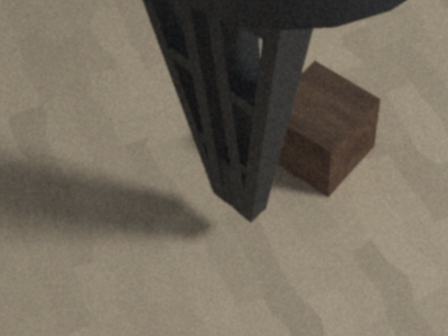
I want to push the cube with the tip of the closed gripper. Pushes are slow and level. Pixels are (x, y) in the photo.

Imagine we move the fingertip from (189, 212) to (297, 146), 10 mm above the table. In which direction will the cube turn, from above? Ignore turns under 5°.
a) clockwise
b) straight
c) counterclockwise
b
